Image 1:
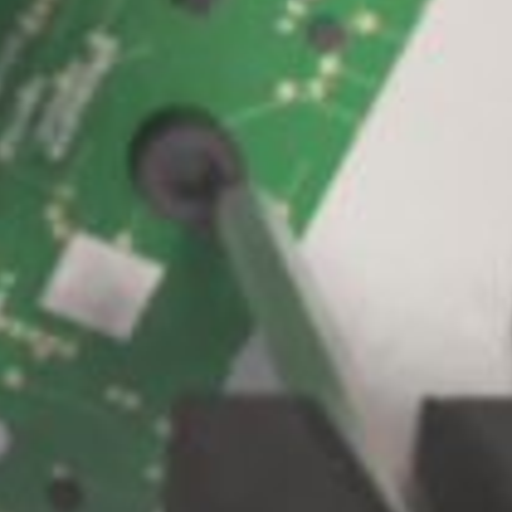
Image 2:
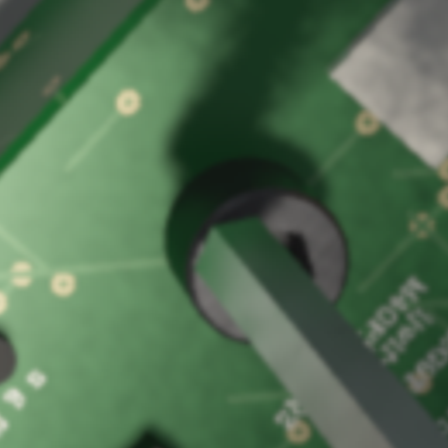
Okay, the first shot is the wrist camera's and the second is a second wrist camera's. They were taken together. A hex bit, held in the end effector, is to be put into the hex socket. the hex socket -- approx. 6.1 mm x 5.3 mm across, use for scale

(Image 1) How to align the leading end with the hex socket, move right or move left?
Left
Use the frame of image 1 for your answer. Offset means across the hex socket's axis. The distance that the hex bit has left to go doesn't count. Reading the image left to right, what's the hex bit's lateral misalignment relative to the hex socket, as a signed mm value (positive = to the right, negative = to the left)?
+4.0 mm
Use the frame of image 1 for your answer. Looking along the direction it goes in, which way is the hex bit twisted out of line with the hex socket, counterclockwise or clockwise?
It's twisted 22° counterclockwise out of line.
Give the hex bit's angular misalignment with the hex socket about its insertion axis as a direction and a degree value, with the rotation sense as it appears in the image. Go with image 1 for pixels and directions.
anticlockwise 22 deg
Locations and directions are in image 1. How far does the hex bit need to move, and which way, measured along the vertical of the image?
1.4 mm toward the top
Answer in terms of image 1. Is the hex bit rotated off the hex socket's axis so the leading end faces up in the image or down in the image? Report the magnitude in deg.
1° down
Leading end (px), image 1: (244, 207)
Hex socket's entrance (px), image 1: (192, 176)
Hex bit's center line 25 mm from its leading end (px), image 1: (280, 289)
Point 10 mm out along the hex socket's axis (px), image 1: (210, 206)
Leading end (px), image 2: (238, 257)
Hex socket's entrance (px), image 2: (269, 269)
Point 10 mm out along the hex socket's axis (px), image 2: (307, 318)
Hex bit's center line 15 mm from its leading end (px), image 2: (311, 346)
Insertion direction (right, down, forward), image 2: [-0.03, -0.36, 0.93]
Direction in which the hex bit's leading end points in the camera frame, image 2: [-0.10, -0.40, 0.91]
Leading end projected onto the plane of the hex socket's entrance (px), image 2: (218, 230)
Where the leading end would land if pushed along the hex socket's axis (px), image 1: (233, 190)
